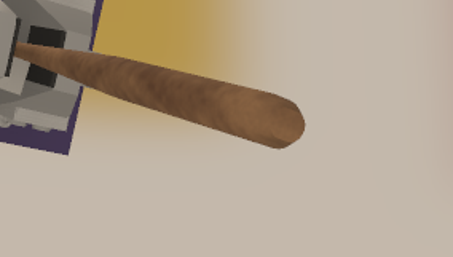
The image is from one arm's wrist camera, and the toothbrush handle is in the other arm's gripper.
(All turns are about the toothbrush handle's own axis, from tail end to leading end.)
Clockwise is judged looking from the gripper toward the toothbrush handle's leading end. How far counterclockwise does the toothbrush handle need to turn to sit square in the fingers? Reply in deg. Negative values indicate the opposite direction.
-5

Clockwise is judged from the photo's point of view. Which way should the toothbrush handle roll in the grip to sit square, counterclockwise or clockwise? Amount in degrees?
5° counterclockwise

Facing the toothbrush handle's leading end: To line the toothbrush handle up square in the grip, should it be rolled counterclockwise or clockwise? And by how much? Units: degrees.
5° counterclockwise

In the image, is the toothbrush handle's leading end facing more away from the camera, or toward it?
Toward
